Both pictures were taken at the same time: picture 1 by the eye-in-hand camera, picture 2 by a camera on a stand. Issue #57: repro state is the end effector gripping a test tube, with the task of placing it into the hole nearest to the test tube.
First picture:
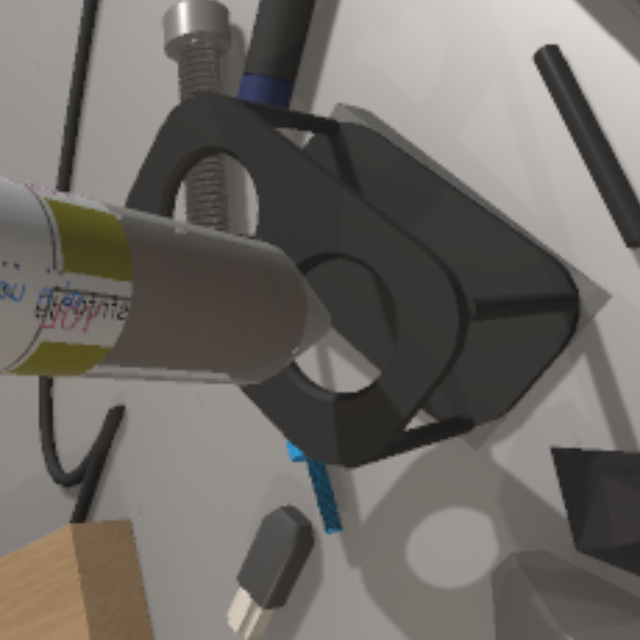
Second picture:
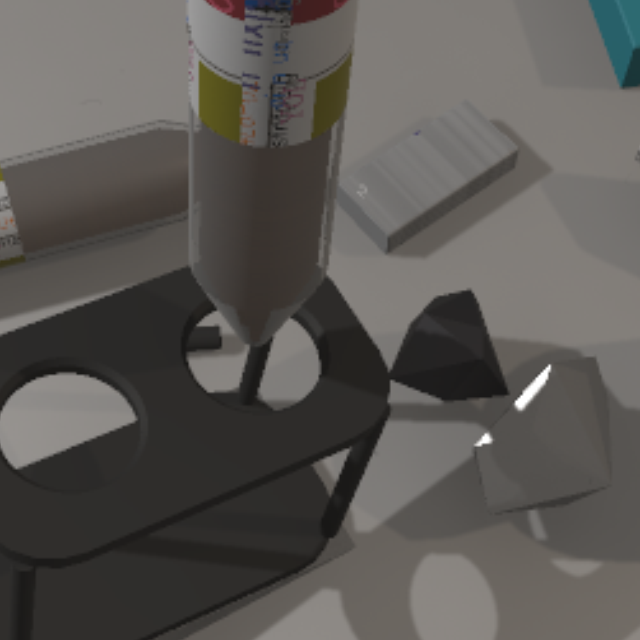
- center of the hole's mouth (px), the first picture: (330, 327)
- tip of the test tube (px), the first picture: (317, 323)
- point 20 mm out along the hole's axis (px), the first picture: (274, 332)
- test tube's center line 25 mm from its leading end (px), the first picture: (244, 312)
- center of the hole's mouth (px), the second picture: (255, 349)
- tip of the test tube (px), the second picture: (254, 333)
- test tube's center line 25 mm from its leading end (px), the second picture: (258, 255)
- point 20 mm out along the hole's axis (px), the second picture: (270, 294)
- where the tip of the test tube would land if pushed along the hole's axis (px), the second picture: (250, 347)
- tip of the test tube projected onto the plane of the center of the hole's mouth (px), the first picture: (330, 321)
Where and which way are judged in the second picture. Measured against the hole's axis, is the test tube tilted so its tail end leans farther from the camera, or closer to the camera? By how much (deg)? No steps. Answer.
2 degrees farther
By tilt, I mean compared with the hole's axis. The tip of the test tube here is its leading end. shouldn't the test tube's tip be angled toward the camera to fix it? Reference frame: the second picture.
no
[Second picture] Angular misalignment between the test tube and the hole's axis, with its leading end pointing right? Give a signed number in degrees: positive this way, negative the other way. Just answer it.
7
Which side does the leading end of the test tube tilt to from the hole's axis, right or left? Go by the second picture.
right
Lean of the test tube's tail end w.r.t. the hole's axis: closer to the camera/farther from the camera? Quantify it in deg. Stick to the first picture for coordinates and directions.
1 degree closer
